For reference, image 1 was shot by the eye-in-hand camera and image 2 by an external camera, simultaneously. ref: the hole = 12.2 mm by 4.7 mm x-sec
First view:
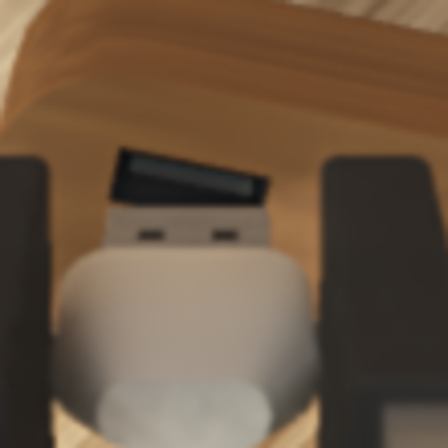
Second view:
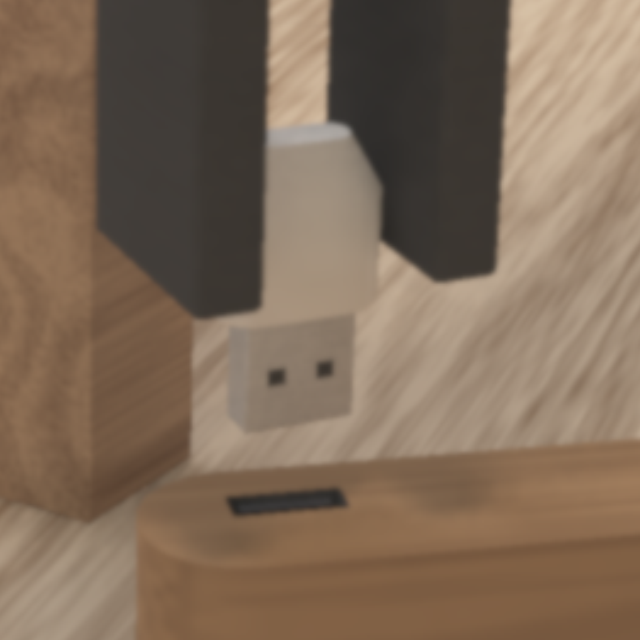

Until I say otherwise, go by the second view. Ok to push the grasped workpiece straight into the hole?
Not yet. Roll the grasped workpiece 12.2° clockwise, as seen from its back end. Then guide it straight in.
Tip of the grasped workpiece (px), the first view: [188, 234]
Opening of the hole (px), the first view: [189, 189]
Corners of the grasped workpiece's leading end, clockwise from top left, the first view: [107, 206], [269, 206], [268, 262], [108, 262]
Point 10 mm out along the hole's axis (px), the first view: [188, 237]
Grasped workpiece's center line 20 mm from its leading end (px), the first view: [185, 348]
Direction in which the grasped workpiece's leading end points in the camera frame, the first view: [0.00, -0.29, 0.96]
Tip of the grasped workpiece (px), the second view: [289, 416]
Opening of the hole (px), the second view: [287, 501]
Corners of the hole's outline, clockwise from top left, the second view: [224, 496], [340, 487], [350, 507], [233, 517]
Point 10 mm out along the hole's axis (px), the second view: [290, 412]
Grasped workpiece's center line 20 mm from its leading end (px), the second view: [295, 231]
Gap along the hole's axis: 10 mm
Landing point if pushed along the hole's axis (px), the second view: [287, 501]
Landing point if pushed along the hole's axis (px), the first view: [189, 188]
